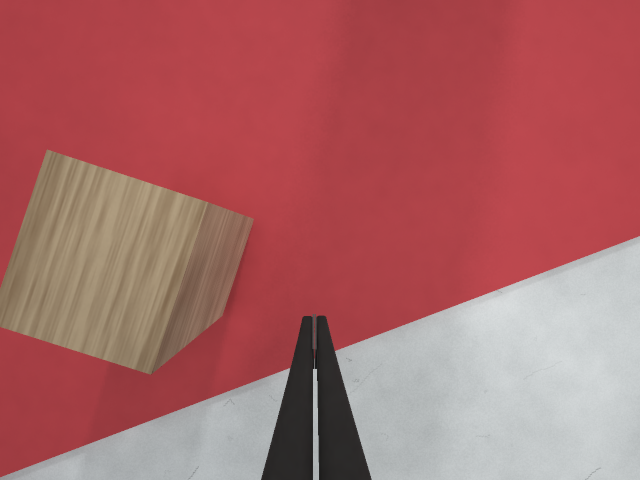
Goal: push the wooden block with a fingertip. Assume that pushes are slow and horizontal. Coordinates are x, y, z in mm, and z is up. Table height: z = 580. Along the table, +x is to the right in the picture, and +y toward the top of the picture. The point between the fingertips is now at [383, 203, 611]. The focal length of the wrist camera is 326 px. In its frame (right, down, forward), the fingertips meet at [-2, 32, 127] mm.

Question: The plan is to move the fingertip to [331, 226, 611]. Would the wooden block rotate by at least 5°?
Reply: No

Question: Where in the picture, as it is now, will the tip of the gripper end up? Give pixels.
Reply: [179, 263]
